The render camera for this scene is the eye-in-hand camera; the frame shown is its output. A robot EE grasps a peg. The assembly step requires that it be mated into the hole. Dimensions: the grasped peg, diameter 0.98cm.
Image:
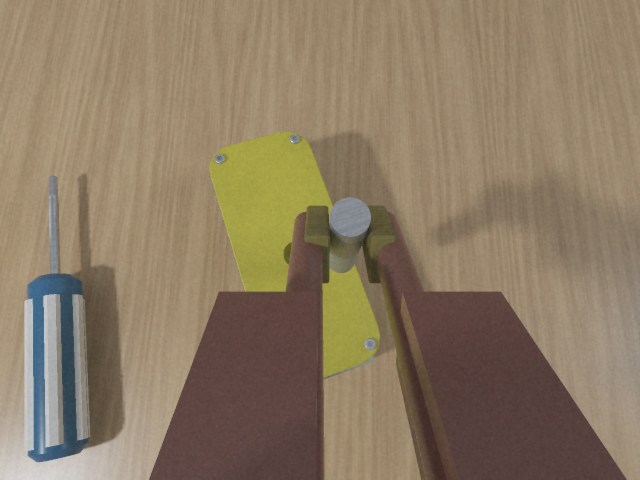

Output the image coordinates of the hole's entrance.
[297, 254]
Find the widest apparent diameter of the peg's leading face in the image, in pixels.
29 px
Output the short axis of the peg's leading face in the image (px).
28 px
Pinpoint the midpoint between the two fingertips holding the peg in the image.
[345, 226]
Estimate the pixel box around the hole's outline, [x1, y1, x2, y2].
[283, 240, 311, 267]
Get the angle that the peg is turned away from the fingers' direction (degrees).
40°
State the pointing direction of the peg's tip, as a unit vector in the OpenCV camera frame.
[0.00, 0.25, 0.97]
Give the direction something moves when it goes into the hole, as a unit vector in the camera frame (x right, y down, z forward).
[-0.07, 0.31, 0.95]
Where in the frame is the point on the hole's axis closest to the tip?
[298, 239]
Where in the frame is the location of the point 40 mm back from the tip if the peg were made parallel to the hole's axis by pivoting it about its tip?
[359, 216]
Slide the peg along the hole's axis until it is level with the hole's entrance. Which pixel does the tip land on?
[335, 271]
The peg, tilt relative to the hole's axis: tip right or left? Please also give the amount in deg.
Right, 3°
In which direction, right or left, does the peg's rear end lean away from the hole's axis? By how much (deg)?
Left, 3°
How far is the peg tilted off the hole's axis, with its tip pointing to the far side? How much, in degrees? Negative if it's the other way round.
+5
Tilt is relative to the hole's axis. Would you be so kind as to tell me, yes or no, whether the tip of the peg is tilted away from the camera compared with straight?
Yes
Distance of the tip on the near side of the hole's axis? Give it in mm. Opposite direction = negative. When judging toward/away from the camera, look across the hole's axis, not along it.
+3.1
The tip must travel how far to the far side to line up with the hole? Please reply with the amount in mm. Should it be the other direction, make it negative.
+3.1
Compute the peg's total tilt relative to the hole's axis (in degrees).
6°
